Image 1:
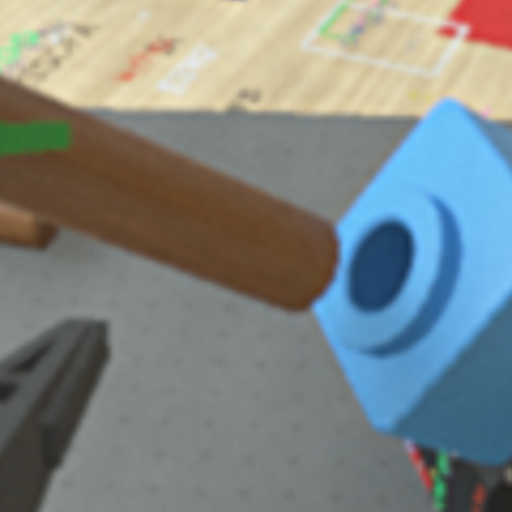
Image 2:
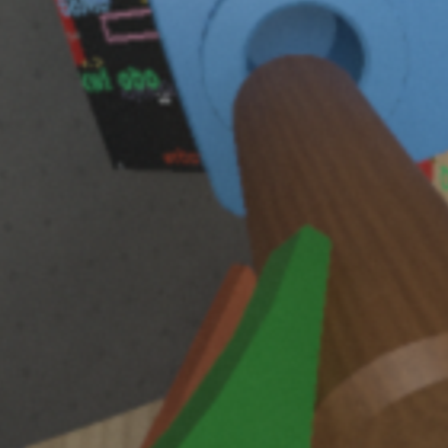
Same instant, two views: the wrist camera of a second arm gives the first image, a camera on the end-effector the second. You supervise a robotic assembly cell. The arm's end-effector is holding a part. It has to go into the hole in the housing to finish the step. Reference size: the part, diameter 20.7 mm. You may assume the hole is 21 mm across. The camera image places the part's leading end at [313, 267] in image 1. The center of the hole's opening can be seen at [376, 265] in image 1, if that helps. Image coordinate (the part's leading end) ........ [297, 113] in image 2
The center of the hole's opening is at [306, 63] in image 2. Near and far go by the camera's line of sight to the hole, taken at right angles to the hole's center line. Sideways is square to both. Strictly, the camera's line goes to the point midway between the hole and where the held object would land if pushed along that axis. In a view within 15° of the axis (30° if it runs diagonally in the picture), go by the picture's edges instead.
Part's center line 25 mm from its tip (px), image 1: [215, 227]
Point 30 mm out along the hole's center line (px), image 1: [266, 217]
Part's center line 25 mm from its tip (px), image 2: [320, 170]
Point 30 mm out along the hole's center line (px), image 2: [334, 113]
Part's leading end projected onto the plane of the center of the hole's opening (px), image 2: [286, 88]
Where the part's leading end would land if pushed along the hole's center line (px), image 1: [368, 290]
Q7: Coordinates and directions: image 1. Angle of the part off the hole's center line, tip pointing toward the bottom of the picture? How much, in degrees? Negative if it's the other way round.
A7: 0
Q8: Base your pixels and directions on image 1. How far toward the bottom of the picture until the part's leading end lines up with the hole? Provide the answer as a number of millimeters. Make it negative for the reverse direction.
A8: -5.6
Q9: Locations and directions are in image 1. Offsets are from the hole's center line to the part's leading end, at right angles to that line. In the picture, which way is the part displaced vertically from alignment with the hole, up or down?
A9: Down
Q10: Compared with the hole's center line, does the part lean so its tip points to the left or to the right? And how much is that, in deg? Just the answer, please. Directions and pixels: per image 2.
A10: 0°
